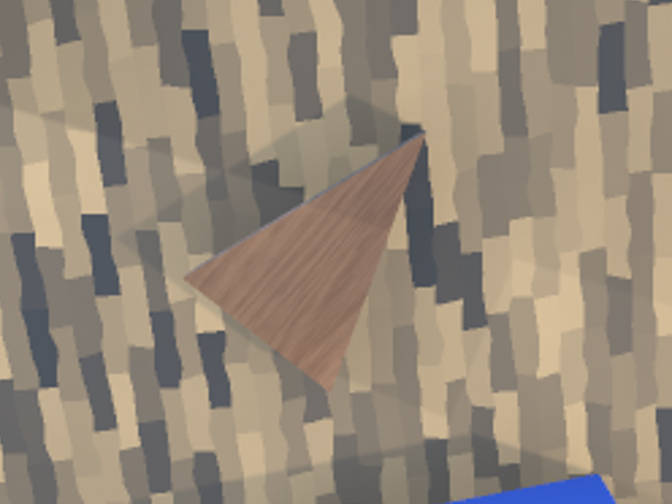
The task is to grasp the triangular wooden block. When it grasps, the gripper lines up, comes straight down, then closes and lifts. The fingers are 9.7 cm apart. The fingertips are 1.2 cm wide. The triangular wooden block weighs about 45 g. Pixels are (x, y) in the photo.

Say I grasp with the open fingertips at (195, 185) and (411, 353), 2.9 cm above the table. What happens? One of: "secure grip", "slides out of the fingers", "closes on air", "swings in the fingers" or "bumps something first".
closes on air
